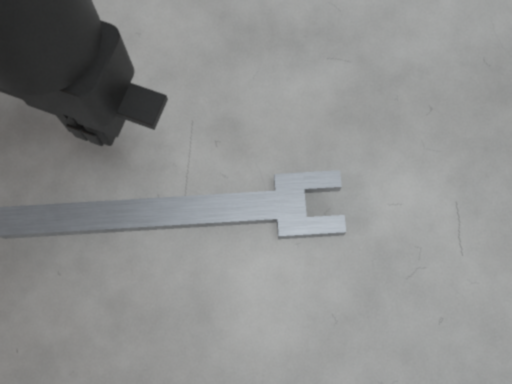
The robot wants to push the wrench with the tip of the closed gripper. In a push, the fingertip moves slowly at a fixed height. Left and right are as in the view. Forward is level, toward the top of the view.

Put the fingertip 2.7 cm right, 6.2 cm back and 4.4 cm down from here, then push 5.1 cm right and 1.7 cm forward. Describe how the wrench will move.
It slides along with almost no turn.

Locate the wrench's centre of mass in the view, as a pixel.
(185, 212)
